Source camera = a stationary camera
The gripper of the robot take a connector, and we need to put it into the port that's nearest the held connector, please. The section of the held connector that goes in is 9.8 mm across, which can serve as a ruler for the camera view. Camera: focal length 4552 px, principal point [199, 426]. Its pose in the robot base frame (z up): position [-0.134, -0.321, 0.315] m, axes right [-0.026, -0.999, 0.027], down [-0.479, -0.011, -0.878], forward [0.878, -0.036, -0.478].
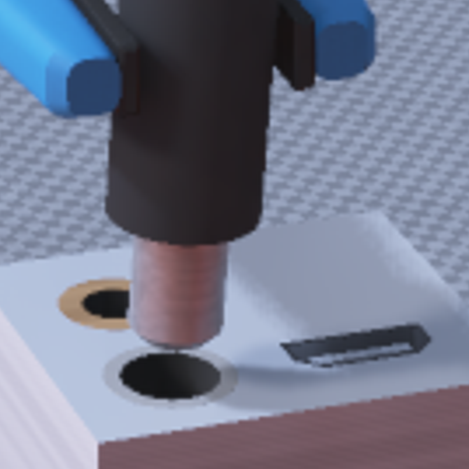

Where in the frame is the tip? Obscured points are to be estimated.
[174, 336]

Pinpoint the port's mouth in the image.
[170, 376]

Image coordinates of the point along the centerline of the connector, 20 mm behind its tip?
[187, 158]

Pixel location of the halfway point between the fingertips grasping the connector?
[218, 69]

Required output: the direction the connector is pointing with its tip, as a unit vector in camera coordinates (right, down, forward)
[-0.07, 0.89, 0.46]

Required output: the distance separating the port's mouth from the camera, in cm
47.2 cm

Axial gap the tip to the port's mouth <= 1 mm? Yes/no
No

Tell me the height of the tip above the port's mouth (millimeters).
5

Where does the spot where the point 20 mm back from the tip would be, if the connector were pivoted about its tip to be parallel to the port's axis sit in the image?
[179, 160]

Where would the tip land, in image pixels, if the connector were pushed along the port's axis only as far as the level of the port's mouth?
[173, 380]

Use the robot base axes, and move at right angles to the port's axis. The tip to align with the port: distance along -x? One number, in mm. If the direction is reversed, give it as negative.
-1

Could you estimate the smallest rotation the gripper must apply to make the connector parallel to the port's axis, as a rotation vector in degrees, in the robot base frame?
[-2, -1, 0]

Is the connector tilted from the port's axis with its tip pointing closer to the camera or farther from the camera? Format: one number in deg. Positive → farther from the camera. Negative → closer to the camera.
-1

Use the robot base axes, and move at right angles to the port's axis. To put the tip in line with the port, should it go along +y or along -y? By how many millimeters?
0 mm

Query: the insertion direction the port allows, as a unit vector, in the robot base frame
[0.00, 0.00, -1.00]

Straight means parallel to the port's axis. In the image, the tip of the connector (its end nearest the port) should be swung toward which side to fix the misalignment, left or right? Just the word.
right

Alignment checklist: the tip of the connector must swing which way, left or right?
right

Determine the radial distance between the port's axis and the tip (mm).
1
